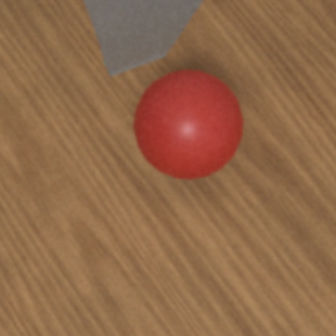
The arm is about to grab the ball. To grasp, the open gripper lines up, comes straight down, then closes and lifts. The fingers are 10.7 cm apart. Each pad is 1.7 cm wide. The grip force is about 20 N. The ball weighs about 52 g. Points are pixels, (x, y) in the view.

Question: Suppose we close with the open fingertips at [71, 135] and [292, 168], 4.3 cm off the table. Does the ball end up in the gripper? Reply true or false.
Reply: false
